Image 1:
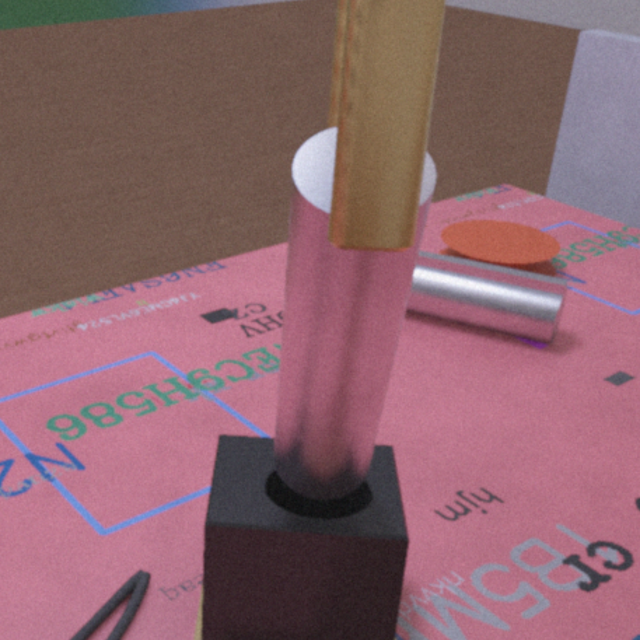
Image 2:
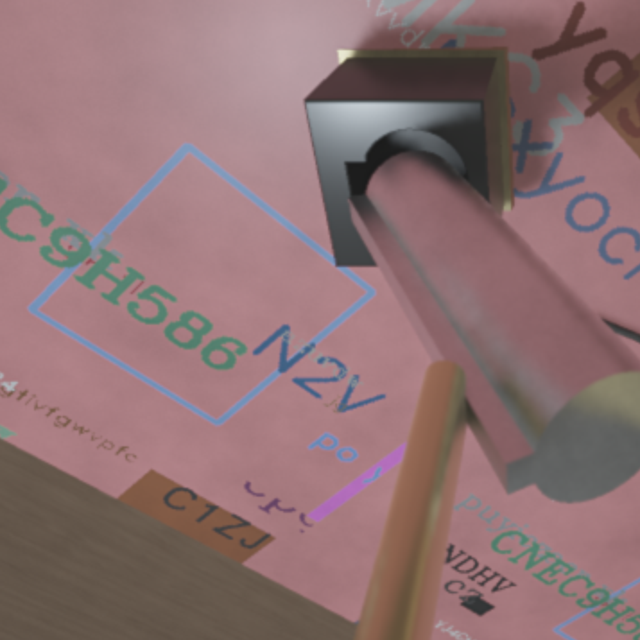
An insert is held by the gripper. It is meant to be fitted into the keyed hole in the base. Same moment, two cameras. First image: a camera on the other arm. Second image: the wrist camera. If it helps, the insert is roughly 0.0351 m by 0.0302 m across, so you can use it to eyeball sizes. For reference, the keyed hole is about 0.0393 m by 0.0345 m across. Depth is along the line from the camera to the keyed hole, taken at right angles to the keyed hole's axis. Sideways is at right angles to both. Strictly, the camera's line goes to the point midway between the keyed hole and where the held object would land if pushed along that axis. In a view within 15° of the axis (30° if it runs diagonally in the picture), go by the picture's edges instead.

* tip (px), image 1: [321, 457]
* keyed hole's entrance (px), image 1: [318, 488]
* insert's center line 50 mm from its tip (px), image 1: [335, 361]
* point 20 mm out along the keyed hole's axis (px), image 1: [323, 434]
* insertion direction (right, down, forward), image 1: [-0.02, 0.89, 0.46]
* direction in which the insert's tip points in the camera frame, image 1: [0.03, 0.57, 0.82]
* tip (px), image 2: [414, 195]
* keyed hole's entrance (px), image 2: [415, 179]
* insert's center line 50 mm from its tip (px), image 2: [472, 270]
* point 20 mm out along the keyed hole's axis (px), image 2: [403, 206]
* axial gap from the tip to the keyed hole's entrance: 12.8 mm
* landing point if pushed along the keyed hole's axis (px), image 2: [421, 179]
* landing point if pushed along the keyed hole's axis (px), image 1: [318, 491]
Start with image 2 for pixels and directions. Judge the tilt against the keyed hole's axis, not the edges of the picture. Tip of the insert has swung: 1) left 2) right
1
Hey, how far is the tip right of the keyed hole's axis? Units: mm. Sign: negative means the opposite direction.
1.8
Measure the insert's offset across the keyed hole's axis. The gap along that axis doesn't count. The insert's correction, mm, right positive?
-1.8 mm
